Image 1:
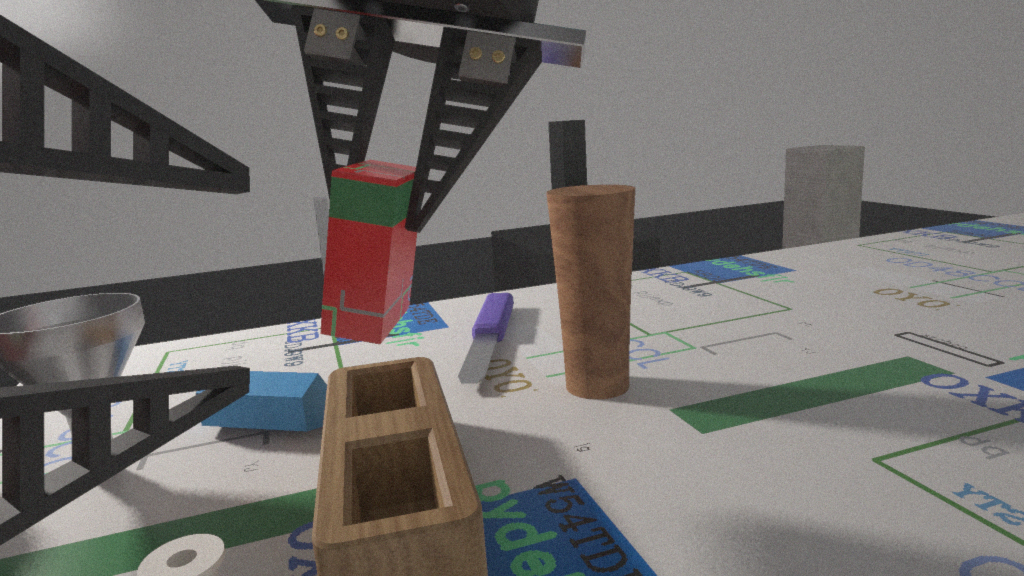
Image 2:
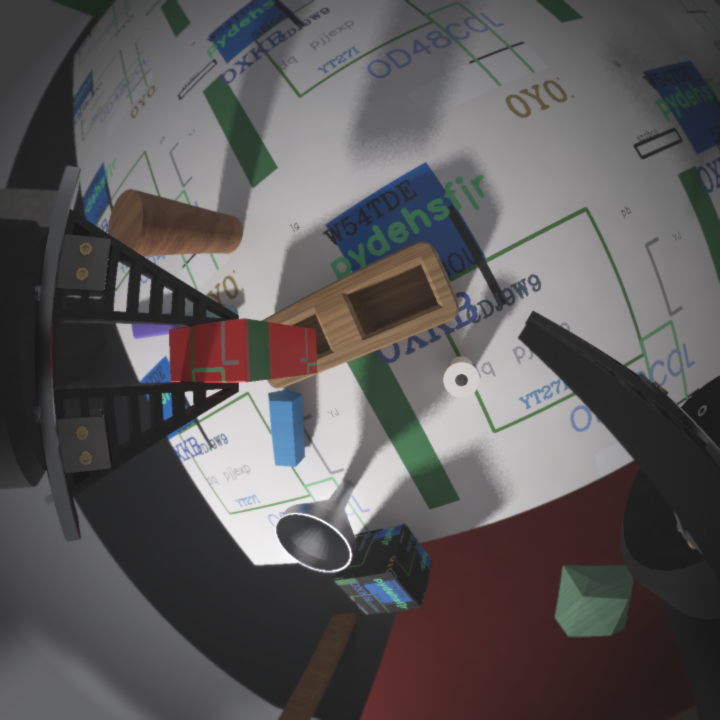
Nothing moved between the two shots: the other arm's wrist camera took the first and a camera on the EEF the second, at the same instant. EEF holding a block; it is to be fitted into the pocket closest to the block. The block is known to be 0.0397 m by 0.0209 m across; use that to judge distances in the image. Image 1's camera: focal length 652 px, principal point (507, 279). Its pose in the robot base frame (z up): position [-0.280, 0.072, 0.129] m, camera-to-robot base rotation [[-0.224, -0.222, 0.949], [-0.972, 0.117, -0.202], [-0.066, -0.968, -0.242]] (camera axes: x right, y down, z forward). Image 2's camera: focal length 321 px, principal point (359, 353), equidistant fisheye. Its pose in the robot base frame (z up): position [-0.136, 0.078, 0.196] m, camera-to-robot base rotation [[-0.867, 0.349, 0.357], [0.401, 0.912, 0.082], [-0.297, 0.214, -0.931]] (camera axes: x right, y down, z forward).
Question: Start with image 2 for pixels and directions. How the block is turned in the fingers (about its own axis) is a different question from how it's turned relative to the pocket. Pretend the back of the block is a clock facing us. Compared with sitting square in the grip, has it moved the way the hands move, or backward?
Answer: It has moved backward, 3°.
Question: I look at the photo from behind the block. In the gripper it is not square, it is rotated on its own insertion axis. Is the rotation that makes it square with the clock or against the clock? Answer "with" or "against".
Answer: with
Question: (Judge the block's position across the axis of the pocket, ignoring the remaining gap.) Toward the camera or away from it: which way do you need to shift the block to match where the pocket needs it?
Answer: Away
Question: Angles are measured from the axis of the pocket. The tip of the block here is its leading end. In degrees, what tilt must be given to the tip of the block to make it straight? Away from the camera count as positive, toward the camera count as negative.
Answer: -4°
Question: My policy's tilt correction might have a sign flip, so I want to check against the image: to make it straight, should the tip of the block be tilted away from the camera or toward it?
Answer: The tip should be tilted toward the camera.
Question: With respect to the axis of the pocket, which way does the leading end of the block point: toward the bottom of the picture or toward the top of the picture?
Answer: Down
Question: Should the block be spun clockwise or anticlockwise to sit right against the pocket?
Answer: anticlockwise
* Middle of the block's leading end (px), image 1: (367, 320)
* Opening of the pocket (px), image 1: (383, 386)
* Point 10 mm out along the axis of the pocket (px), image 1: (380, 362)
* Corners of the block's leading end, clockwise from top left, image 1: (321, 334), (357, 300), (407, 309), (379, 344)
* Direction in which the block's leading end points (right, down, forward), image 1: [-0.15, 0.95, 0.27]
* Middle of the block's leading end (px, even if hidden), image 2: (281, 353)
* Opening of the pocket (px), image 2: (291, 344)
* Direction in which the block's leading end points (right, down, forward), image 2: [0.30, 0.00, 0.95]
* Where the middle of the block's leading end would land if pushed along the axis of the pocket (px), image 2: (308, 342)
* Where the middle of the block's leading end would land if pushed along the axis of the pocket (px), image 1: (377, 398)
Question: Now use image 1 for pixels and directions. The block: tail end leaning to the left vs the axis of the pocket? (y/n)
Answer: No
